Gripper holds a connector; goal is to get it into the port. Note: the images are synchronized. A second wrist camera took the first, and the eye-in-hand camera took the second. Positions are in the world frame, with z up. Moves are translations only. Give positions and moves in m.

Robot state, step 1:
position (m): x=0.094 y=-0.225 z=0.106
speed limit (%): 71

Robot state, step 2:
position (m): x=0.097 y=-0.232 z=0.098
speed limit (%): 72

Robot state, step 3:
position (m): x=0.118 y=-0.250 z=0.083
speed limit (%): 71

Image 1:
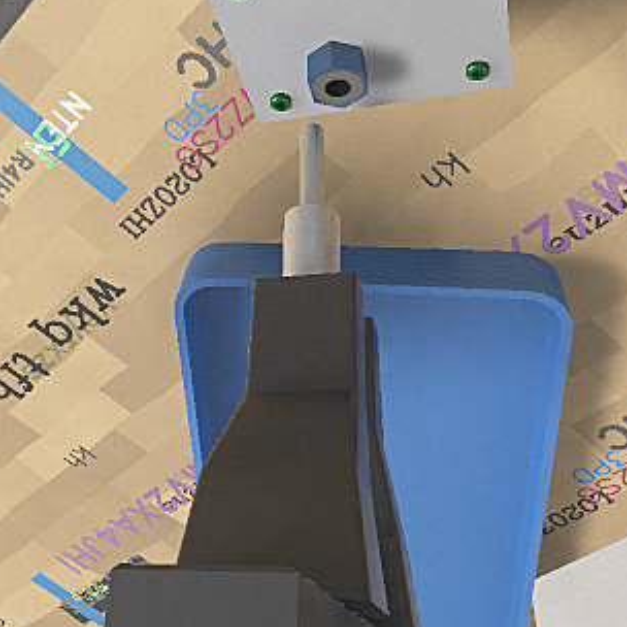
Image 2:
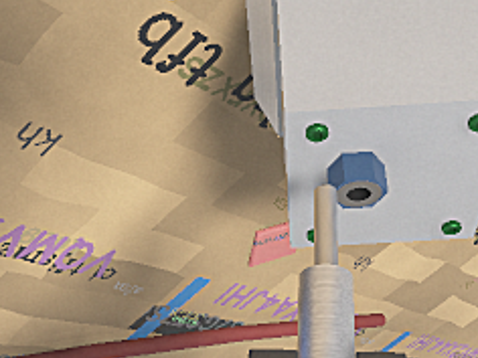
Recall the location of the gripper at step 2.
x=0.097 y=-0.232 z=0.098

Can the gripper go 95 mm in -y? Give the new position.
x=0.118 y=-0.345 z=0.083
